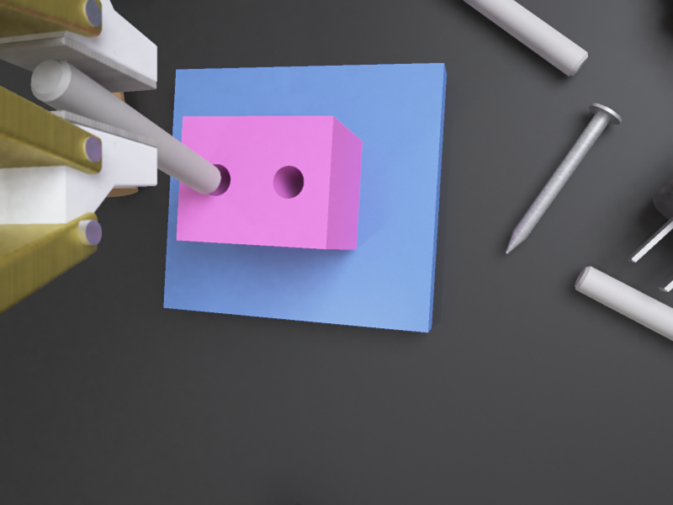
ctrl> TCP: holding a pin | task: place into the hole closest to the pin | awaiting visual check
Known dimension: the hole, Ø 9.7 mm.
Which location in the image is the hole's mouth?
[216, 180]
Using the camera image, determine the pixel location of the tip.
[208, 180]
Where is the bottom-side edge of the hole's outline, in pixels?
[212, 195]
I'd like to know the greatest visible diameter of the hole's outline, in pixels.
32
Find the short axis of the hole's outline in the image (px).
29
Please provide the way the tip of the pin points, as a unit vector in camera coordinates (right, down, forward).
[0.25, 0.18, 0.95]
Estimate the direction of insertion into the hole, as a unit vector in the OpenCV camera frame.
[0.26, 0.00, 0.97]
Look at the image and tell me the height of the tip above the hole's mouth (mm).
3.4
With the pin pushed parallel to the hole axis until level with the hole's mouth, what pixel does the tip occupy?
[213, 181]
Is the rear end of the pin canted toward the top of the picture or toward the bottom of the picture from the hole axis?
up
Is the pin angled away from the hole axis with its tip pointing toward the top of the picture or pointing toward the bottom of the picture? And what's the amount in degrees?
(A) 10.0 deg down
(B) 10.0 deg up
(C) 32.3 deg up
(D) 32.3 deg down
A
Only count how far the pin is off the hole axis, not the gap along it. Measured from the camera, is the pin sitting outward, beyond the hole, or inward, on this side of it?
Outward
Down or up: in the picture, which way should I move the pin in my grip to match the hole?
up
